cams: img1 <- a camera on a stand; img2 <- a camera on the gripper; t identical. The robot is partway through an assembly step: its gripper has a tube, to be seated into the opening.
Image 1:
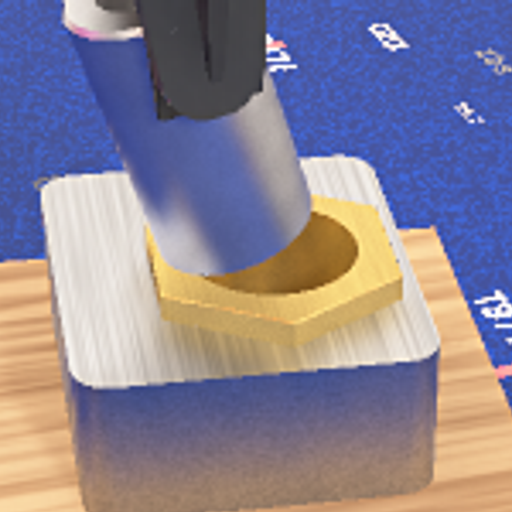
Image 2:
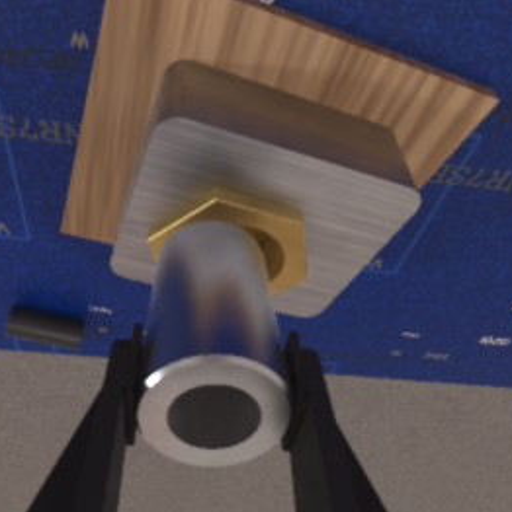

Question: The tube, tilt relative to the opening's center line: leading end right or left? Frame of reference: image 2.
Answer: Left

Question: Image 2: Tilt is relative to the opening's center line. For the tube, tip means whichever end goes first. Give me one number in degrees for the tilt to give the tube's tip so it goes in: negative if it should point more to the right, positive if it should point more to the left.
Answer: -2°

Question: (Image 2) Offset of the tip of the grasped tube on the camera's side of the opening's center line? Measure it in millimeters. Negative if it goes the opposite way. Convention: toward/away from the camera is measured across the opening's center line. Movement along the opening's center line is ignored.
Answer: 13.7

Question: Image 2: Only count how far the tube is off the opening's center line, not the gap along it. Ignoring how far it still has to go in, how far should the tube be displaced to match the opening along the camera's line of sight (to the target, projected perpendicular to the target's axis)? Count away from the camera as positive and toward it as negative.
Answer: +13.7 mm

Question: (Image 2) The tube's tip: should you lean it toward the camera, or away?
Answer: toward

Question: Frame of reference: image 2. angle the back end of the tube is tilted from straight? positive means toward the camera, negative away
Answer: +17°
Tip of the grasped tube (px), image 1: (234, 221)
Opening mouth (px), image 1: (271, 249)
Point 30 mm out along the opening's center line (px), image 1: (270, 132)
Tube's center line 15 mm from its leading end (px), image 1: (214, 167)
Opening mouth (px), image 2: (230, 261)
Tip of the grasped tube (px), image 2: (210, 268)
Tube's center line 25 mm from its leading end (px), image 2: (211, 314)
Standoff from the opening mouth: 14.5 mm
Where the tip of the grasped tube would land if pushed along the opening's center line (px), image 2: (211, 237)
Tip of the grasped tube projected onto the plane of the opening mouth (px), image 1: (236, 277)
